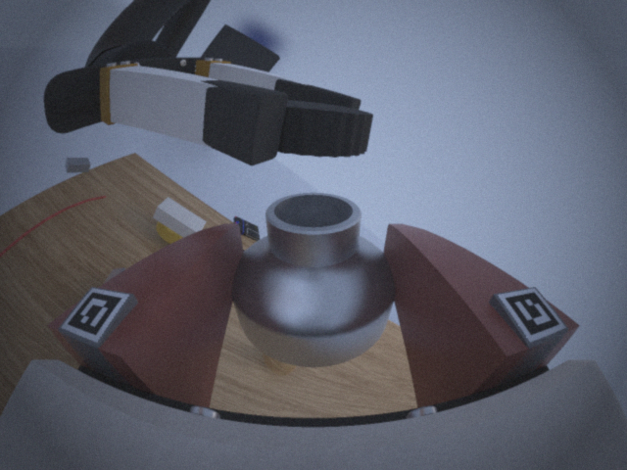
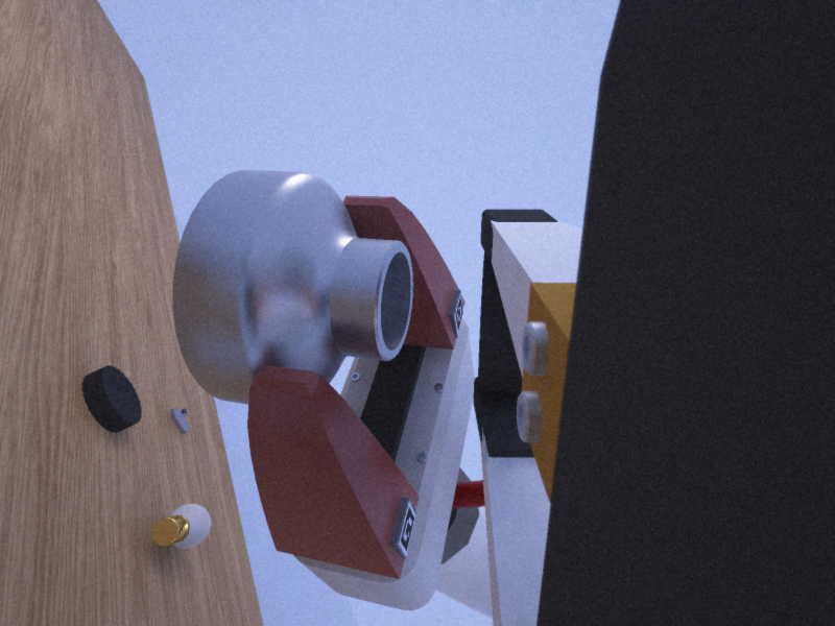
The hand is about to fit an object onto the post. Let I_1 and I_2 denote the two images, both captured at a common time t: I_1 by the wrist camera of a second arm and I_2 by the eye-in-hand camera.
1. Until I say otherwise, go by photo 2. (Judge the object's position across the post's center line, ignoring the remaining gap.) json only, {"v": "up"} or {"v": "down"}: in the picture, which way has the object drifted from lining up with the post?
{"v": "down"}
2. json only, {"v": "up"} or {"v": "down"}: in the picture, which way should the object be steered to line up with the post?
{"v": "up"}
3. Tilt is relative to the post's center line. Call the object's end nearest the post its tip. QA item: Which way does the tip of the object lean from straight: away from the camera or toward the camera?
The tip leans 6° toward the camera.
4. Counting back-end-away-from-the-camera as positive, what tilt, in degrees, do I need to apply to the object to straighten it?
-6 degrees
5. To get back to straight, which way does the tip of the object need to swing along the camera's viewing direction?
Away from the camera
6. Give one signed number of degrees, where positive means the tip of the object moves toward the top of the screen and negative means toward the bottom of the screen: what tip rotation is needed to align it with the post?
3
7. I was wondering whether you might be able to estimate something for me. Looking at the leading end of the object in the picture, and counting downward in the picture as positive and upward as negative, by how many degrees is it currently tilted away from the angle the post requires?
+3°
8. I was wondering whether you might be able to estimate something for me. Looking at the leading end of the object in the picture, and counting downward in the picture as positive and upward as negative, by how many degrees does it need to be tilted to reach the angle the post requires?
-3°
